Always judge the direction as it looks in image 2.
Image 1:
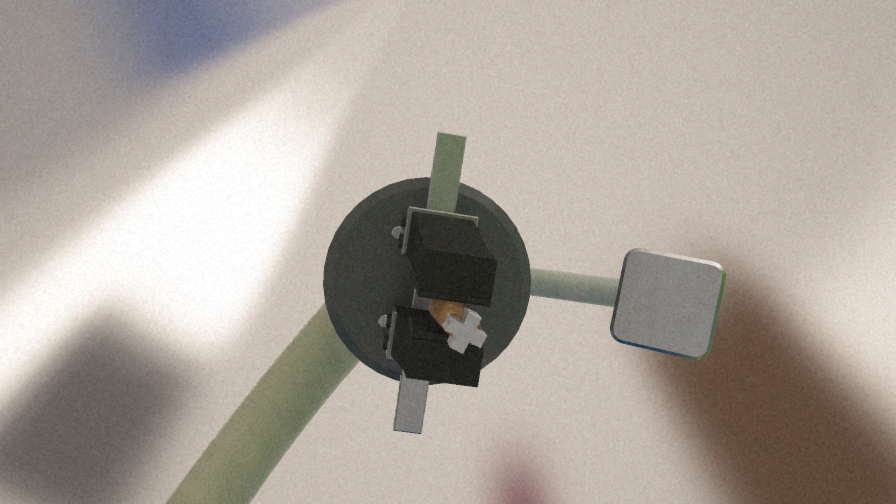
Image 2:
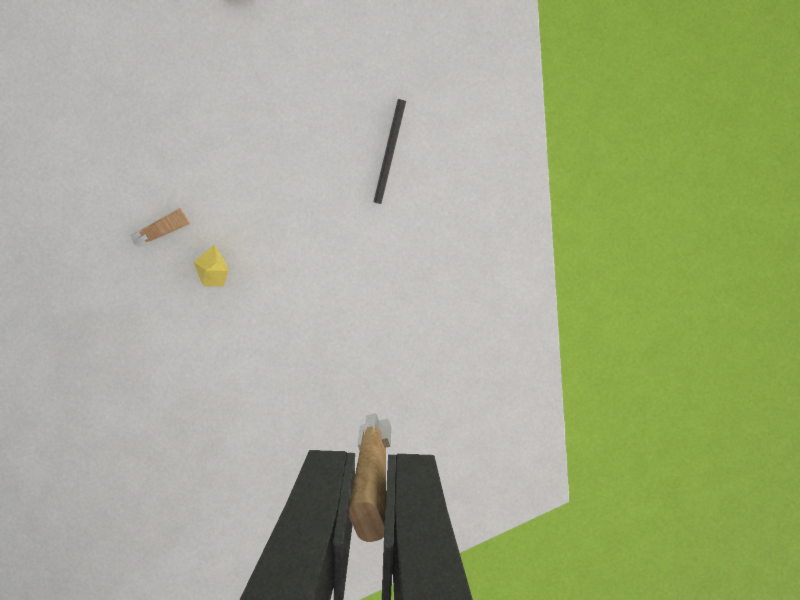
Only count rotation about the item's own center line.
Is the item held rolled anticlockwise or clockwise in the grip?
anticlockwise
